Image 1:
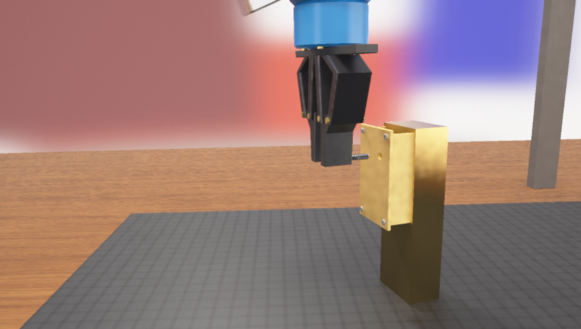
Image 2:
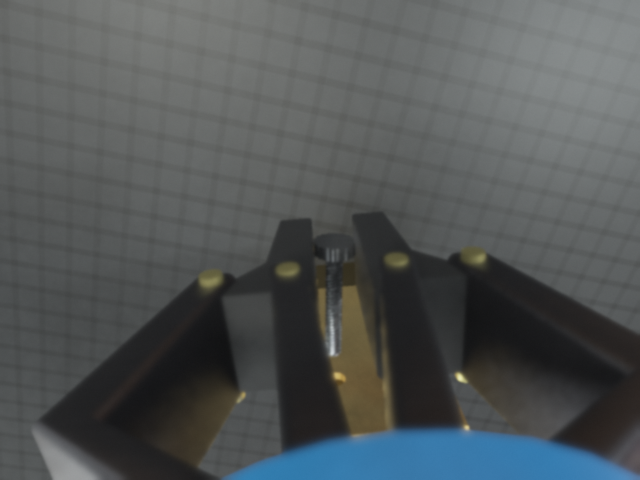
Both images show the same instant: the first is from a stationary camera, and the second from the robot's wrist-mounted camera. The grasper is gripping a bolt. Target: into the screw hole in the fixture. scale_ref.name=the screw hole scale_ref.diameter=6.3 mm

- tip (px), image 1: (367, 156)
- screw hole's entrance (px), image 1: (379, 156)
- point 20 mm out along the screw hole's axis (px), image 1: (358, 158)
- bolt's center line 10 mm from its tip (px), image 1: (356, 157)
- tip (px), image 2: (333, 351)
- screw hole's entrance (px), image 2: (335, 379)
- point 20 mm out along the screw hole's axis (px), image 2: (331, 326)
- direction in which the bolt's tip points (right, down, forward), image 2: [0.00, 0.92, 0.38]
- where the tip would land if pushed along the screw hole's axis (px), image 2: (335, 381)
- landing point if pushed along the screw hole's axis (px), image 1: (379, 155)

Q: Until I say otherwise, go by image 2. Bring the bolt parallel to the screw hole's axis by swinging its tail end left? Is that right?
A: yes
